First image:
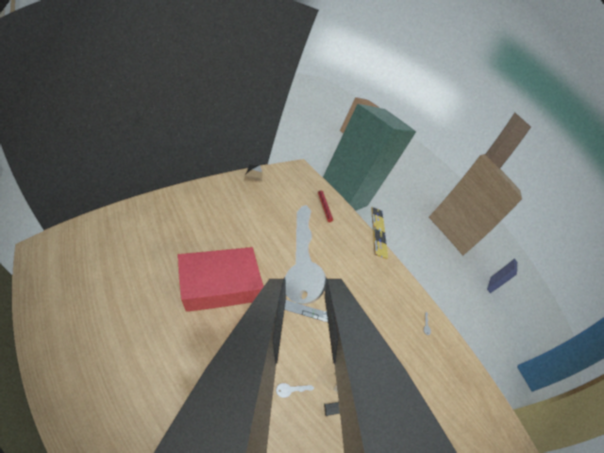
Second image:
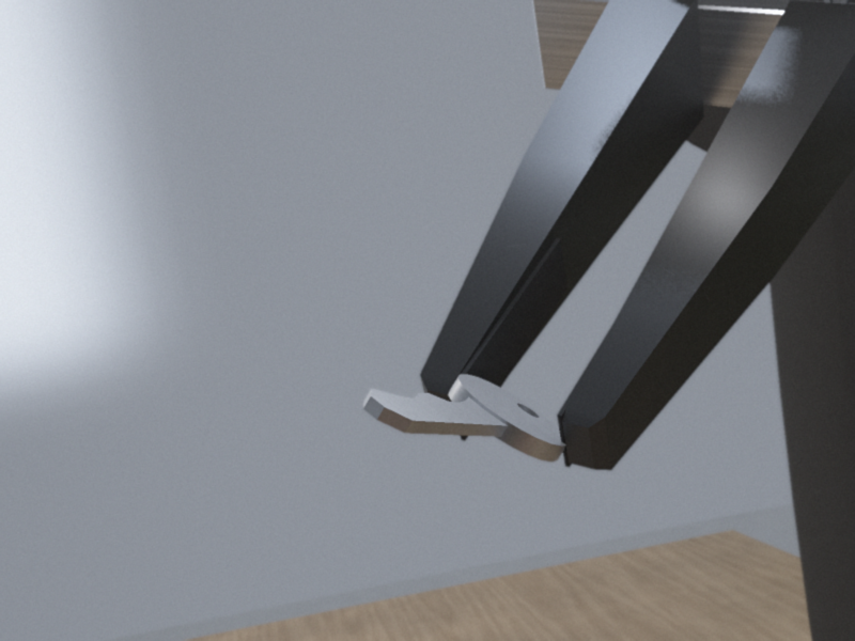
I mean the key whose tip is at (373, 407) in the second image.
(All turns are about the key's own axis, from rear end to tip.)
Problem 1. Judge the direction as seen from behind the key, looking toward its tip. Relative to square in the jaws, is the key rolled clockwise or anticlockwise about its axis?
Anticlockwise
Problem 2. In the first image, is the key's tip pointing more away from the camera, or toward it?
Away
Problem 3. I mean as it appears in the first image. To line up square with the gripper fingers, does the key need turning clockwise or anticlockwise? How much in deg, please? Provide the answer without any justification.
Clockwise, 22 degrees
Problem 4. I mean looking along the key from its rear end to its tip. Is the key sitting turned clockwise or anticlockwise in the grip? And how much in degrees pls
Anticlockwise, 22 degrees
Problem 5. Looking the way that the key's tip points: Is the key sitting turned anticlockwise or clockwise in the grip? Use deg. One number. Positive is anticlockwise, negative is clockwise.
22
